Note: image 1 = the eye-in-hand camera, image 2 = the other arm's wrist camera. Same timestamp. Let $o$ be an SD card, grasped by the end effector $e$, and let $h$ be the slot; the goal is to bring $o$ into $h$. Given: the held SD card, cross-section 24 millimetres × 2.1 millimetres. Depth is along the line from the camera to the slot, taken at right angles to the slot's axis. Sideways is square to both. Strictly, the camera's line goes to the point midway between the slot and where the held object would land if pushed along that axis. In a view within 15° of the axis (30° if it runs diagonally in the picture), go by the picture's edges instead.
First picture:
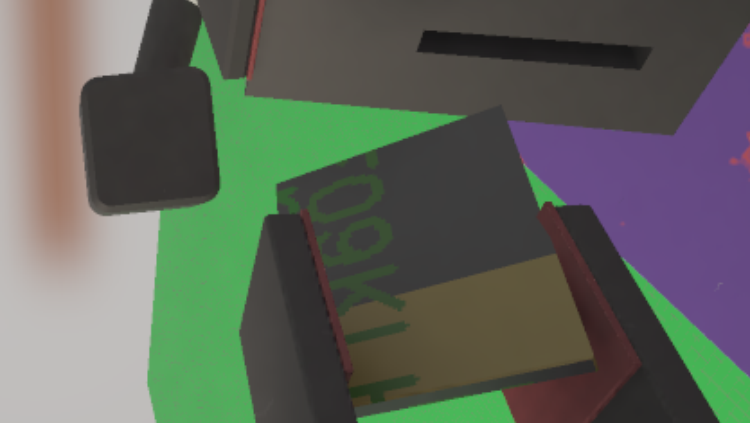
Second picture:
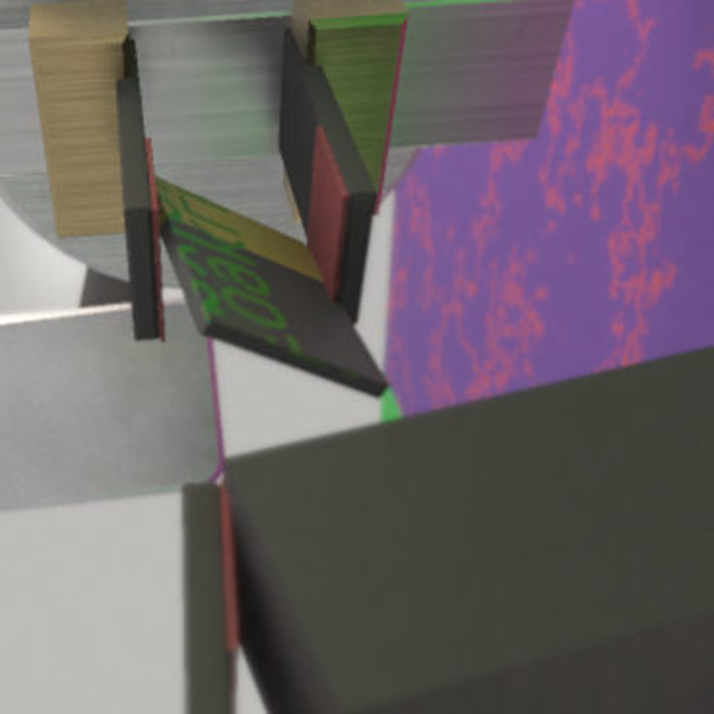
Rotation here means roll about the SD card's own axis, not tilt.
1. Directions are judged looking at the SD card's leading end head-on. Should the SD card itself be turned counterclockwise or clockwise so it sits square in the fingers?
counterclockwise

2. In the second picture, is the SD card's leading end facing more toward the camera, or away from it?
toward

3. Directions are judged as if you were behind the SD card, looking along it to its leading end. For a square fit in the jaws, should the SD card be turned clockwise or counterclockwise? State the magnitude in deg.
clockwise, 31.5 degrees
